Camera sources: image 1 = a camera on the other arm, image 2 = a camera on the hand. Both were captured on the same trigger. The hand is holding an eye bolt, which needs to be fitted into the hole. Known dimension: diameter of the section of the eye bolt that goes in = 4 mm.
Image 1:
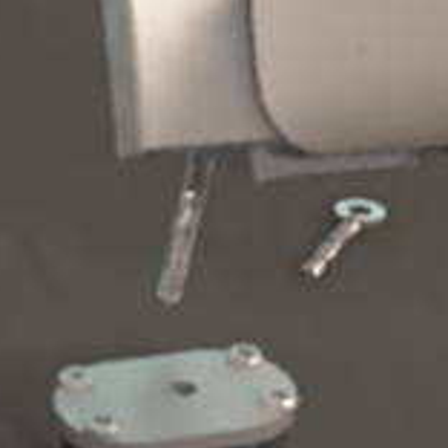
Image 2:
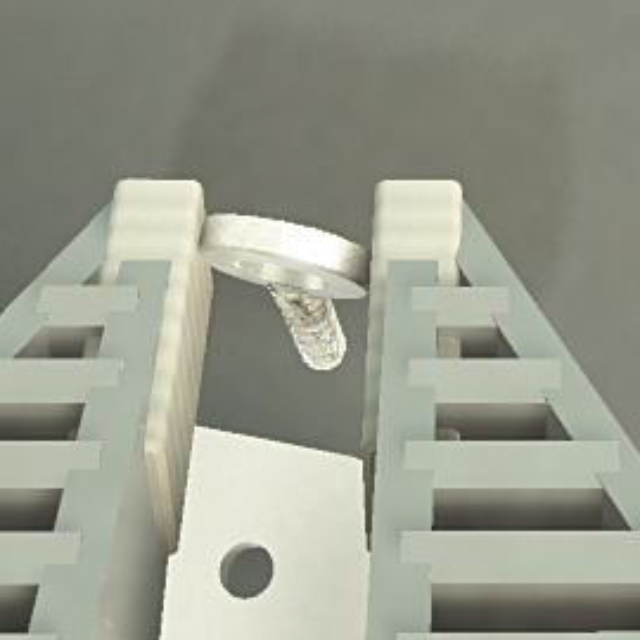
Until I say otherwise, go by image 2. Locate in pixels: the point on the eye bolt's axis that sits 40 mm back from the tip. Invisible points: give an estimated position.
(285, 255)
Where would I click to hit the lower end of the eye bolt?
(323, 348)
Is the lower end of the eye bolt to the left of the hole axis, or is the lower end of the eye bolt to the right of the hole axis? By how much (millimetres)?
Right, 7.3 mm
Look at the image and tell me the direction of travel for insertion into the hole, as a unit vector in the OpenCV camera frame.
[0.09, 0.42, 0.90]
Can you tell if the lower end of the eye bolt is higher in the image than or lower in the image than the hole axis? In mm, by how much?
Higher, 17.5 mm
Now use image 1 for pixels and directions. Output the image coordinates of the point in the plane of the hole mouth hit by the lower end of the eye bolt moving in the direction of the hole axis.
(165, 333)
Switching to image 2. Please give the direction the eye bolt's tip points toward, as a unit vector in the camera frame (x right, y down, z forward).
[-0.02, 0.34, 0.94]
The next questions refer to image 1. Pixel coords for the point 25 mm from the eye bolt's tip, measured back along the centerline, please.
(198, 170)
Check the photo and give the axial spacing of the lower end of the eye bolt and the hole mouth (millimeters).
7.4 mm
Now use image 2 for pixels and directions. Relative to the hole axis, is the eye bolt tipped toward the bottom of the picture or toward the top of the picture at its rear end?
Down
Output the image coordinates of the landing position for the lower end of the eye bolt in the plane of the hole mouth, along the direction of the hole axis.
(337, 368)
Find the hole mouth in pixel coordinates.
(246, 570)
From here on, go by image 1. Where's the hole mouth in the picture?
(183, 388)
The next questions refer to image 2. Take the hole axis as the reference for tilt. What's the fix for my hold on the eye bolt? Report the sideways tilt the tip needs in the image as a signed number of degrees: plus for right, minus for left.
6°
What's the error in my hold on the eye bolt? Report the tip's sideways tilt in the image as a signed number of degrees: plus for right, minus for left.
-6°
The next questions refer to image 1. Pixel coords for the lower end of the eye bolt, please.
(168, 297)
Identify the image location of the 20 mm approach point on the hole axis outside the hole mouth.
(192, 283)
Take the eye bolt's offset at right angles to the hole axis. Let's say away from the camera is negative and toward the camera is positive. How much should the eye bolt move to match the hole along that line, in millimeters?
+18.5 mm
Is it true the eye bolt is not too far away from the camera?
No
